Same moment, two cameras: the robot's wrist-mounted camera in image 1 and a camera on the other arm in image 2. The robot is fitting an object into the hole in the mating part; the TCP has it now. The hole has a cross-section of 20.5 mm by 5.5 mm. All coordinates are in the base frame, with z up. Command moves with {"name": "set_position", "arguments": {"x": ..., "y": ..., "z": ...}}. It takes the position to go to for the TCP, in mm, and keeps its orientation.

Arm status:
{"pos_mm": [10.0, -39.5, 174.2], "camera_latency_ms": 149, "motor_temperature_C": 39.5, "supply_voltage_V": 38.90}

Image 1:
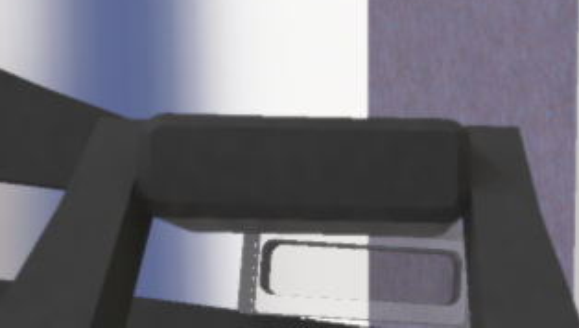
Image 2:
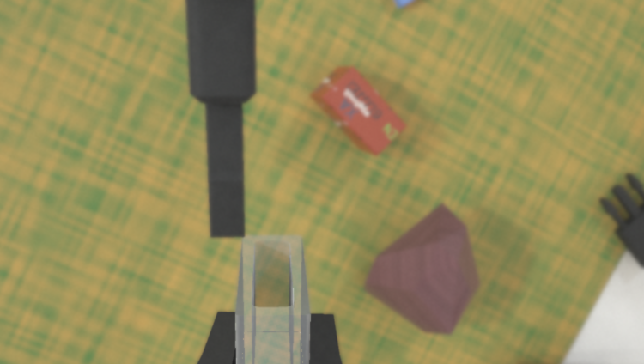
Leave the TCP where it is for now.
{"name": "set_position", "arguments": {"x": 10.0, "y": -39.5, "z": 174.2}}
